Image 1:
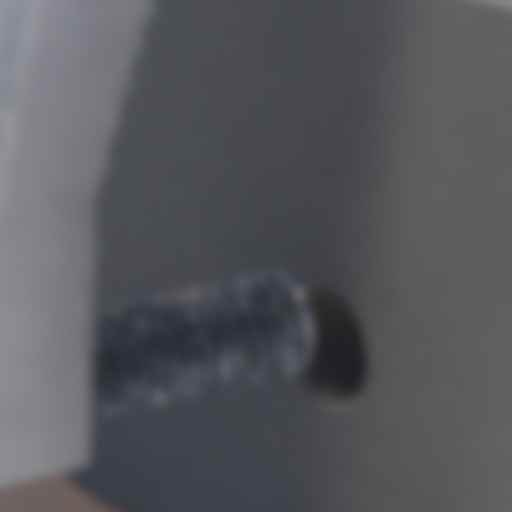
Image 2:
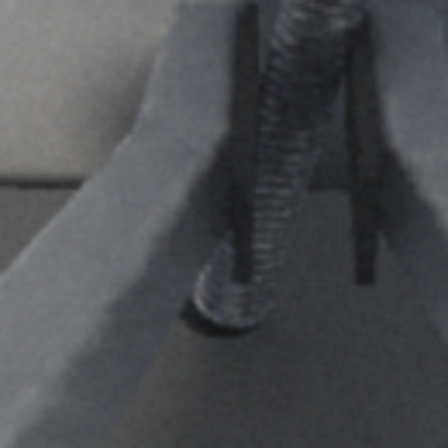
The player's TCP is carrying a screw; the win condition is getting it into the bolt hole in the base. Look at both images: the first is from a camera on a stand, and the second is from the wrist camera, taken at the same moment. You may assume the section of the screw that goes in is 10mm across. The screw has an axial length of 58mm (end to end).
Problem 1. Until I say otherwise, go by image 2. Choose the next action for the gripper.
Tilt the screw's back end 15° left and 5° towards the camera, pivoting on its tip. Move the screw 0.9 mm left and 3.3 mm away from the camera. Then slide it straight in.
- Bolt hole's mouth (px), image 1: x=326, y=349
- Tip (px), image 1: x=292, y=320
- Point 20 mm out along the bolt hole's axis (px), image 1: x=156, y=387
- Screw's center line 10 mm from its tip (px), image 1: x=194, y=341
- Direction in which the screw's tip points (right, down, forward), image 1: [0.81, -0.21, 0.55]
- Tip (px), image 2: x=229, y=303
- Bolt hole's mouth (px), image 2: x=223, y=305
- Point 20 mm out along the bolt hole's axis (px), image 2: x=221, y=186
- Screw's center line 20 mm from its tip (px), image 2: x=269, y=177
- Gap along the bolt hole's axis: 3.3 mm
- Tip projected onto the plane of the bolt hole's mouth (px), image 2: x=230, y=322
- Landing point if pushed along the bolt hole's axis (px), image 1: x=319, y=314

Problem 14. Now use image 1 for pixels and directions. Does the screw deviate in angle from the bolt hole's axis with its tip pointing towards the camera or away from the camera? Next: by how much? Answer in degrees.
16° towards
